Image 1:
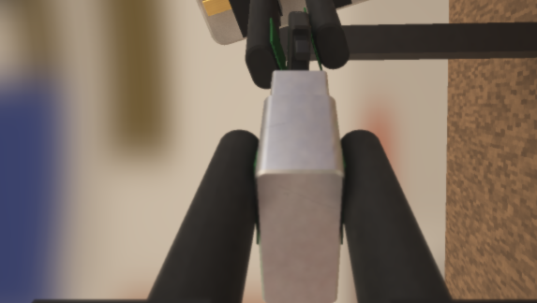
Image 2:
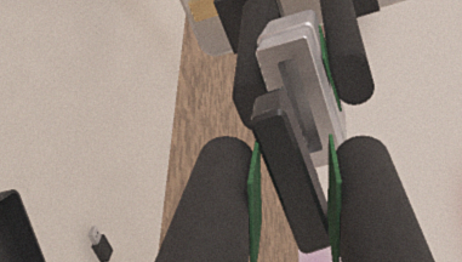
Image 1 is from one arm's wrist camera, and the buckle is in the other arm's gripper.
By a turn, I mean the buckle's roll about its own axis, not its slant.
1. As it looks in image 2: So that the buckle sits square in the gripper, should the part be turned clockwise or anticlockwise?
clockwise
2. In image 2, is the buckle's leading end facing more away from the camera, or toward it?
away
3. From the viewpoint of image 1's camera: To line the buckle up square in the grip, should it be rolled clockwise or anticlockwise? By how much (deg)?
19° anticlockwise
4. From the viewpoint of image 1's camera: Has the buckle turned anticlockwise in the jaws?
no
